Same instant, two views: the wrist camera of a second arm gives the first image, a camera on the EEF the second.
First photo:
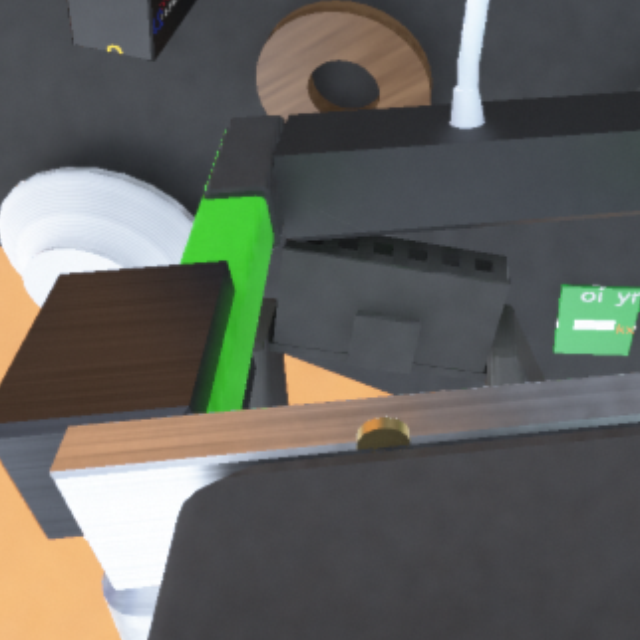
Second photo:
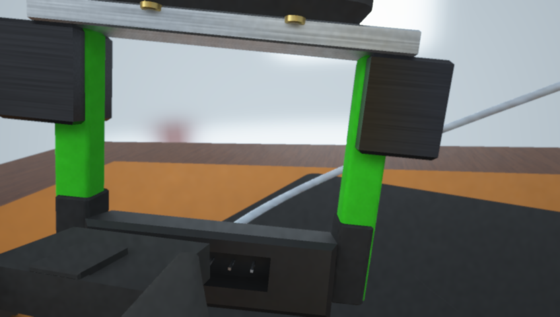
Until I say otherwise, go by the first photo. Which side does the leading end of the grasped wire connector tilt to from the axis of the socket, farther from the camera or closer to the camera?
closer

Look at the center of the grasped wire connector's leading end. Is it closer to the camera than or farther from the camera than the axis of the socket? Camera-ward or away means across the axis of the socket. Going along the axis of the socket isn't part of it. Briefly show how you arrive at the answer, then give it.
The first photo: leading end at (400, 251), socket at (471, 207)
The second photo: leading end at (139, 250), socket at (194, 267)
Let g be the gap along the axis, d the offset away from the first photo's camera, and s the offset to the right in the first photo
s ≈ -12.9 mm
In the first photo it looks 7.2 mm out along the axis: 0.9 g - 0.43 d - 0.02 s = 7.2
In the second photo it looks 5.1 mm out along the axis: 0.38 g + 0.76 d - 0.52 s = 5.1
Solving: g = 5.4 mm, d = -4.8 mm
Answer: closer

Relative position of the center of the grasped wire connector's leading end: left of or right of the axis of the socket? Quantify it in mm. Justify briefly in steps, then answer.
Leading end at (400, 251), socket at (471, 207)
Gap along the axis ≈ 5.3 mm
Pushed straight in, it lands at (398, 224)
Its miss has a component of 74.1 px left
Scale that way ≈ 5.73 px/mm
Offset = 74.1 / 5.73 = 12.9 mm
Answer: left, 12.9 mm

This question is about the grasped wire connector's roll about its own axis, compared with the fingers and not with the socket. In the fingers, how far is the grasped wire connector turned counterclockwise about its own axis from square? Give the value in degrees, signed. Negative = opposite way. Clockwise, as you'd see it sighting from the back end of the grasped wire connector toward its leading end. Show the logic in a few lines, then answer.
Across its leading end, its midline runs from (287, 233) to (509, 269)
Square in the fingers, that would run from (287, 233) to (509, 269)
So it's rolled about 0°
Answer: 0

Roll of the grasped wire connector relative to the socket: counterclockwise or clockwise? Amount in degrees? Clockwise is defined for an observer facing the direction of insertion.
counterclockwise, 4°

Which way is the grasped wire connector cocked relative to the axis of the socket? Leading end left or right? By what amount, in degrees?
right, 14°

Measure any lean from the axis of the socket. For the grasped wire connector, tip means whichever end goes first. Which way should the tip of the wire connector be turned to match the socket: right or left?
Left
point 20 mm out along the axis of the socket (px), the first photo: (475, 302)
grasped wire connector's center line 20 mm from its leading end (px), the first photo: (383, 336)
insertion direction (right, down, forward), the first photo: [-0.04, -0.90, -0.43]
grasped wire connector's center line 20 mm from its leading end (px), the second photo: (70, 289)
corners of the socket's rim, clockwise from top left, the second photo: (122, 242), (270, 257), (267, 292), (118, 276)
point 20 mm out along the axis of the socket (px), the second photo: (169, 298)
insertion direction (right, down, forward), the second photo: [0.01, 0.00, 1.00]
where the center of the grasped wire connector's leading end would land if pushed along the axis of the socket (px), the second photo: (147, 245)

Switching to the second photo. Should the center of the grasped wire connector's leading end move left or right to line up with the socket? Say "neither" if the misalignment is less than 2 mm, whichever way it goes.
right

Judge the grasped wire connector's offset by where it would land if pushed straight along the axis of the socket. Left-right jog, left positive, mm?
-12.5 mm

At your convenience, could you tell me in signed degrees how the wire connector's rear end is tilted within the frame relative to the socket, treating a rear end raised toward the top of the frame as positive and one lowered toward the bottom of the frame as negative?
-6°

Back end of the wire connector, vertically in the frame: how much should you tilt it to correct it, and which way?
6°, up
